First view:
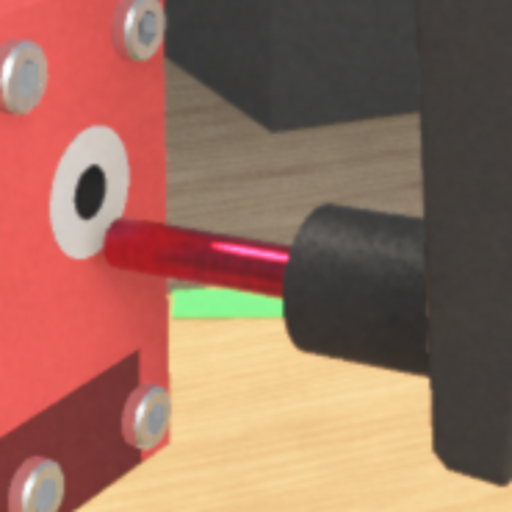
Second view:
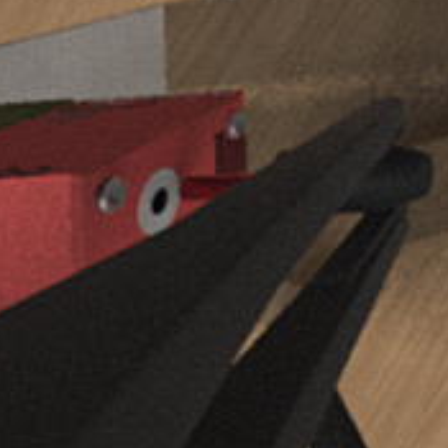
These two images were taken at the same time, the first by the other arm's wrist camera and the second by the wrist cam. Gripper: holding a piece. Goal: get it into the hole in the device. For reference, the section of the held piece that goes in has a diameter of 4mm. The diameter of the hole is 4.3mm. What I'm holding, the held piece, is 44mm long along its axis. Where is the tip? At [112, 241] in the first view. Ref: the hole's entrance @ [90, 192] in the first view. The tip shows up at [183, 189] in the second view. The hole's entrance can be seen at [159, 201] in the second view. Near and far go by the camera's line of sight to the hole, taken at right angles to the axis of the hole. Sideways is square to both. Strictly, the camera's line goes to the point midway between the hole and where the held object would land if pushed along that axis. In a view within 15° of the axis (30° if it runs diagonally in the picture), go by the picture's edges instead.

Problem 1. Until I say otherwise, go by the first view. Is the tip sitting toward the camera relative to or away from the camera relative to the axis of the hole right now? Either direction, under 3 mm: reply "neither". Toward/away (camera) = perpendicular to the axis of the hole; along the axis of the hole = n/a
neither

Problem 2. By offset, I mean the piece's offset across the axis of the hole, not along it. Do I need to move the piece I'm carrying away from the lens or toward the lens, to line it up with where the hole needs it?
I need to move it toward the lens.

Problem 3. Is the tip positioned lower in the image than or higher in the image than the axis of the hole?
lower

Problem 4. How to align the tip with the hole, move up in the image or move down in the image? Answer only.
up

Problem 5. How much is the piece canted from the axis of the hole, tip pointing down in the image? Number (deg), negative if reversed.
+2.4

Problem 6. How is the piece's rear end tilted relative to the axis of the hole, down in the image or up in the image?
up

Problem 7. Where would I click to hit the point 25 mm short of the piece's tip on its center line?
[408, 294]

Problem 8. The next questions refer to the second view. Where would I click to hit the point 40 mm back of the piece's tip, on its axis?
[404, 175]

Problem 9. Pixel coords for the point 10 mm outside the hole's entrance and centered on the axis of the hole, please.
[217, 197]

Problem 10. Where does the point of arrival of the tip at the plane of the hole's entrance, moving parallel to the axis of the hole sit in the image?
[174, 189]

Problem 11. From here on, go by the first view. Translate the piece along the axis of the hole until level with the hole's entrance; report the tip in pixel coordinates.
[94, 237]
